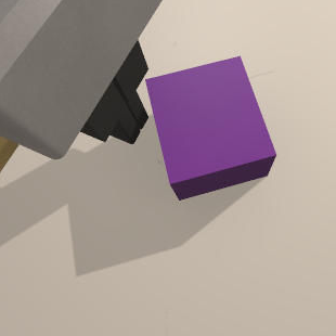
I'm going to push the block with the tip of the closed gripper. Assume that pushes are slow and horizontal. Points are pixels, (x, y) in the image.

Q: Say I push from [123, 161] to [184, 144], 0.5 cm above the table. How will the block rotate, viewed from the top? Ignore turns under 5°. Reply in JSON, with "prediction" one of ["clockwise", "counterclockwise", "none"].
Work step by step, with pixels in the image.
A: In the image, it goes mostly right.
The center of mass is at [209, 129]. Projected to the push's height, it's at [209, 138].
The push's line passes through the center of mass.
Pushing right, through the center of mass, slides it with almost no turn.
Answer: {"prediction": "none"}
